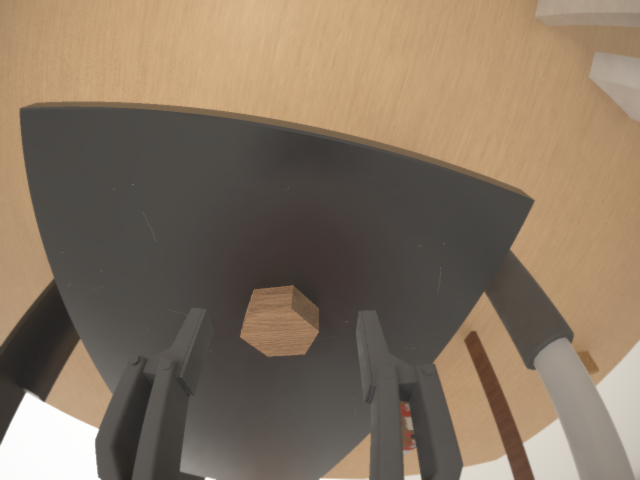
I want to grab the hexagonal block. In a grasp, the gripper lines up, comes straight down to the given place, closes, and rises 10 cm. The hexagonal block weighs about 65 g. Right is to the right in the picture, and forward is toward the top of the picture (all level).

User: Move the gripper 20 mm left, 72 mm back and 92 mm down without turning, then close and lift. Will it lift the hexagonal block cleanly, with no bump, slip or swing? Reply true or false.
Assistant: false
